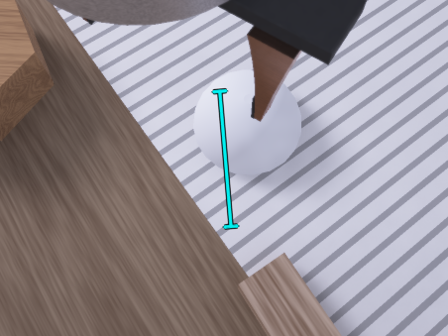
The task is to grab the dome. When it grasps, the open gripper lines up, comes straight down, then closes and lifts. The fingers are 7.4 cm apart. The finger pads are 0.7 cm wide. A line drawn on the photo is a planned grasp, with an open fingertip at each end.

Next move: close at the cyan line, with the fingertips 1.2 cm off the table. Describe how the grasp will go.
A finger hits the dome on the way in.
